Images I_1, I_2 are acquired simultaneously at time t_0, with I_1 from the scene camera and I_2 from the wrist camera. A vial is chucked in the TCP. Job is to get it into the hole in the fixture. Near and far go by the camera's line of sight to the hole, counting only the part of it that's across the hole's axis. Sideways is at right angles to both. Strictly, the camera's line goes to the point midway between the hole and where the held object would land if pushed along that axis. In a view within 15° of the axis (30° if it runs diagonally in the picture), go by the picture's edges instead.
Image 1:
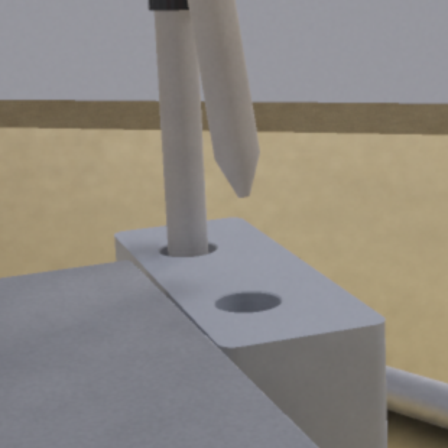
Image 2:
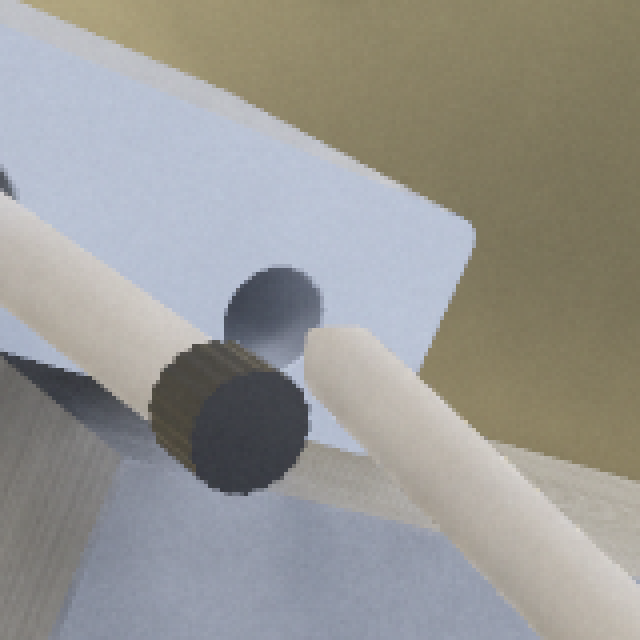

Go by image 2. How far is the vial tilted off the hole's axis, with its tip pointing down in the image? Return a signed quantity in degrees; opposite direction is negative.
-6
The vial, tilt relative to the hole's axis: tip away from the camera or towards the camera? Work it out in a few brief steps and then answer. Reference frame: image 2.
Tip at [315, 337]
50 mm back along its center line: [544, 566]
If it were straight, that would be at [628, 542]
The difference has a component of 50.8 px towards the camera
At about 8.48 px/mm, that's 50.8 / 8.48 = 6.0 mm
Its tail end leans asin(6.0 / 50) = 7° that way, so its tip points away from the camera
Answer: away
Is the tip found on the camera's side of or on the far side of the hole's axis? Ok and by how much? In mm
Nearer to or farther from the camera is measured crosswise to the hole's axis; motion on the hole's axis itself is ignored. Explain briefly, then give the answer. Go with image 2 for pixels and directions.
Image 2: tip at [315, 337], hole at [274, 321]
Image 1: tip at [244, 196], hole at [247, 301]
Let g be the gap along the axis, d the offset away from image 2's camera, and s the offset downward in image 2
s ≈ -1.0 mm
In image 2 it looks 4.1 mm out along the axis: 0.59 g + 0.81 d = 4.1
In image 1 it looks 18.5 mm out along the axis: 0.95 g - 0.32 d - 0.03 s = 18.5
Solving: g = 17.0 mm, d = -7.3 mm
Answer: 7.3 mm to the camera's side
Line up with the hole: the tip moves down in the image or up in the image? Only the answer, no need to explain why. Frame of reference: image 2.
down
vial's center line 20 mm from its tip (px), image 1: [225, 85]
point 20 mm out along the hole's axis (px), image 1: [242, 190]
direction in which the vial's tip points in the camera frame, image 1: [0.16, 0.98, 0.11]
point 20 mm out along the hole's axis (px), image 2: [375, 388]
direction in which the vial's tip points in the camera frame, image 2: [-0.51, -0.45, 0.73]
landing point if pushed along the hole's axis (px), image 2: [230, 281]
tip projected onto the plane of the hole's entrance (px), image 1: [248, 288]
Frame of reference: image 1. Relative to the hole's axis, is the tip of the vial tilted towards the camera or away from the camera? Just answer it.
towards
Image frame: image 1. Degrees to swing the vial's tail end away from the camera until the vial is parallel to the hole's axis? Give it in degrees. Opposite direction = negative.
-6
